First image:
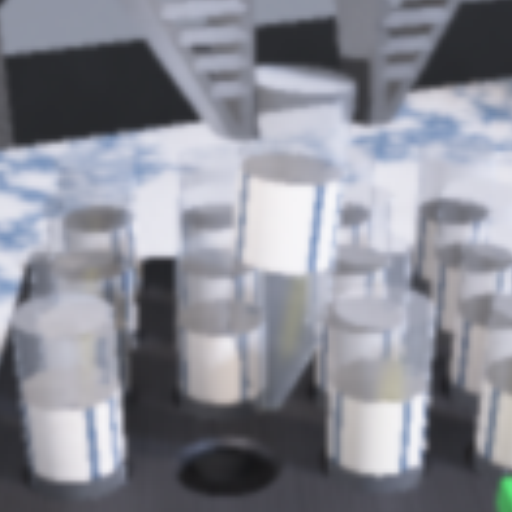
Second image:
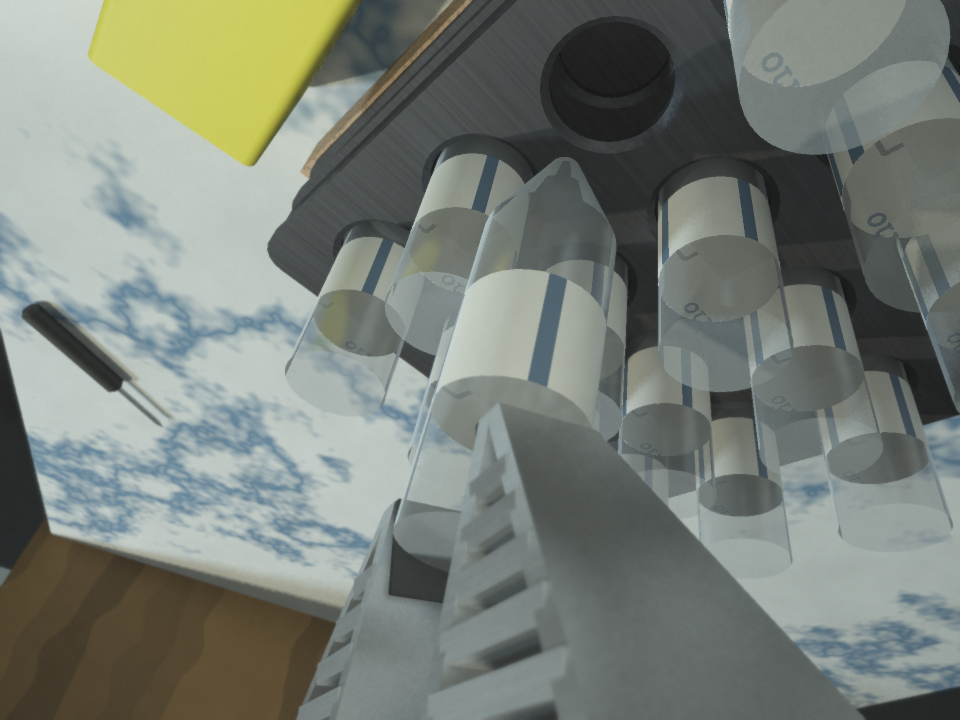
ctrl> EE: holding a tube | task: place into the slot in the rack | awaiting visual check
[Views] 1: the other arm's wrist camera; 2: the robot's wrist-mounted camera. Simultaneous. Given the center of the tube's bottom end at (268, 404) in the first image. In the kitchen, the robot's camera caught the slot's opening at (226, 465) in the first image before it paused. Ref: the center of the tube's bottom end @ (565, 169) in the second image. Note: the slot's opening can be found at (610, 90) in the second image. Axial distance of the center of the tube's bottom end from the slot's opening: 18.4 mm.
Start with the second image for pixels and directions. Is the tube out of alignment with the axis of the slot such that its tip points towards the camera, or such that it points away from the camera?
towards
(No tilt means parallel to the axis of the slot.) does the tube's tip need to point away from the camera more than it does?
yes
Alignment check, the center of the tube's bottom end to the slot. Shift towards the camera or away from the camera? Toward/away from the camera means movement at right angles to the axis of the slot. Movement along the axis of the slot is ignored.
towards
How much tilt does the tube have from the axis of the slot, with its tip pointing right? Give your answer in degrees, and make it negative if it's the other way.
2
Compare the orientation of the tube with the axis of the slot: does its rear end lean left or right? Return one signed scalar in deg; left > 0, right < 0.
2
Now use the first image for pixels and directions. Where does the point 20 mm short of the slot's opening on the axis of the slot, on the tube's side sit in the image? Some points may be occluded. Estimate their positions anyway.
(225, 401)
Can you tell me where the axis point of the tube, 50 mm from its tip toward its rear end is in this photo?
(286, 220)
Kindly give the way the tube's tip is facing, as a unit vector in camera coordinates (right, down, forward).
[-0.07, 0.84, 0.53]
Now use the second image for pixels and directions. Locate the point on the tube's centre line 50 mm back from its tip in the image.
(523, 360)
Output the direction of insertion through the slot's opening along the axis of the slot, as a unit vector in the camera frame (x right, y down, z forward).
[0.17, -0.75, 0.65]
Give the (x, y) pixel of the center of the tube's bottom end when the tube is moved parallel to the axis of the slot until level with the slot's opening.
(572, 123)
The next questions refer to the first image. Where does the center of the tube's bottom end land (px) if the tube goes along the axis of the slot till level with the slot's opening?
(267, 463)
